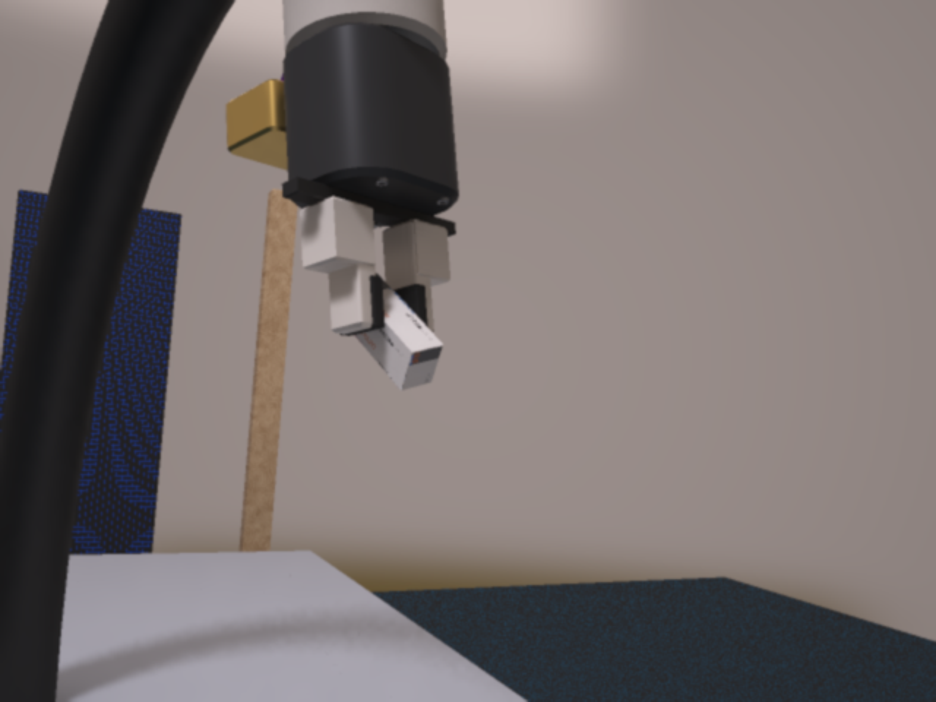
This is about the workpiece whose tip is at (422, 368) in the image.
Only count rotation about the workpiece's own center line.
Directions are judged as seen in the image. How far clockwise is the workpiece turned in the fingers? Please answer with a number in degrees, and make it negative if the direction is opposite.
-20
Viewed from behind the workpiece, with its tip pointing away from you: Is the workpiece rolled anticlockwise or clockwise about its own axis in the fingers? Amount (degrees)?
Clockwise, 20°
